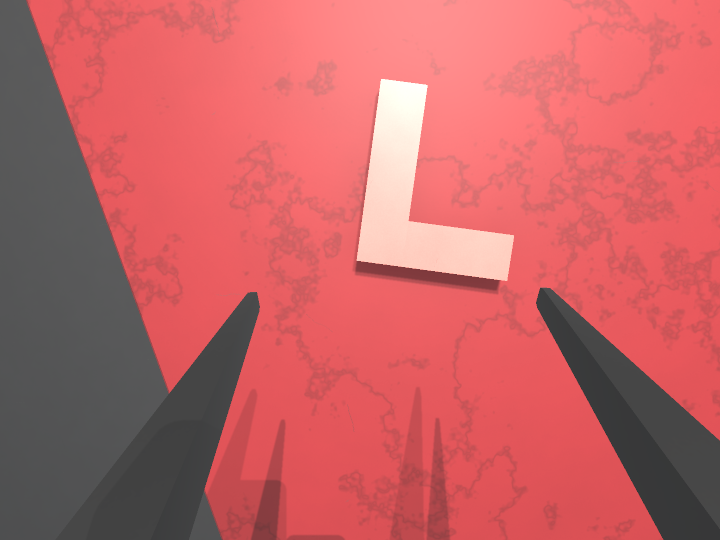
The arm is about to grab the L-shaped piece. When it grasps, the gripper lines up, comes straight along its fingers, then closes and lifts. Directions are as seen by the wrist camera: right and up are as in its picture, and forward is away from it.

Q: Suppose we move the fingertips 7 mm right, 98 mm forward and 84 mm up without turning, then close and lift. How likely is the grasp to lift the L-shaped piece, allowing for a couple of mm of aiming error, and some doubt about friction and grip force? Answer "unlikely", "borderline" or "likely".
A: borderline

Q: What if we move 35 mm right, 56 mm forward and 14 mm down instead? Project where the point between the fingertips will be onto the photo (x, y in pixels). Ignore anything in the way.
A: (462, 318)

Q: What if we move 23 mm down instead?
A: (397, 372)

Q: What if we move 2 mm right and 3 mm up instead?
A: (404, 286)

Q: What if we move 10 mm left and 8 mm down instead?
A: (366, 323)
